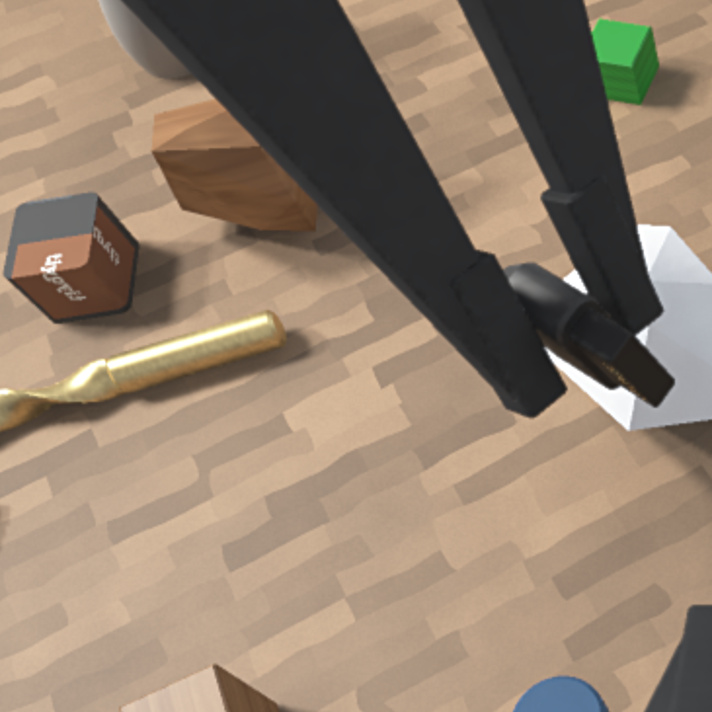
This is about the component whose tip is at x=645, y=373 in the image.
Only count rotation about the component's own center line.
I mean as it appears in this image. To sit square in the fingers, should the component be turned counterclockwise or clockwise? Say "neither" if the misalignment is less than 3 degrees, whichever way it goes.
Clockwise
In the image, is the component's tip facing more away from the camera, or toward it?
Toward
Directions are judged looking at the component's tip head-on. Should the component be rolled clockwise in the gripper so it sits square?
Yes
